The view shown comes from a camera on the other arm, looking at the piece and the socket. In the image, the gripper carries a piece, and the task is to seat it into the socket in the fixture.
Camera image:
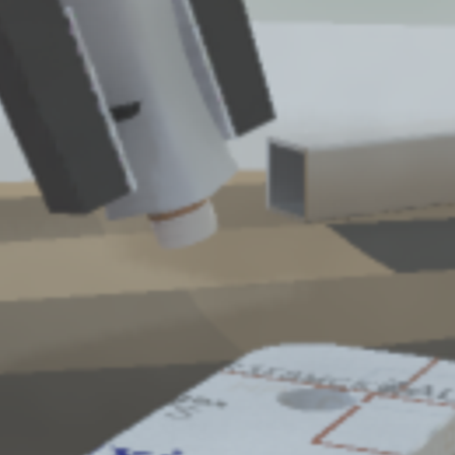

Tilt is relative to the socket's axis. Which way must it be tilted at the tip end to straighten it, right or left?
left

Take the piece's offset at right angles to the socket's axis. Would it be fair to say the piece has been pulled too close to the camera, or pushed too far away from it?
pushed

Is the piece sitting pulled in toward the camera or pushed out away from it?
Pushed out away from the camera, 23 mm.

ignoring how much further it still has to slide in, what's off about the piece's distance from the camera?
it's too far

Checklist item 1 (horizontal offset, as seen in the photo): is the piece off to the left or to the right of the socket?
Left

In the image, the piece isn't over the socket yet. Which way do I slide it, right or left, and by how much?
Right, 16 mm

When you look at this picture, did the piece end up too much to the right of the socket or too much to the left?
left
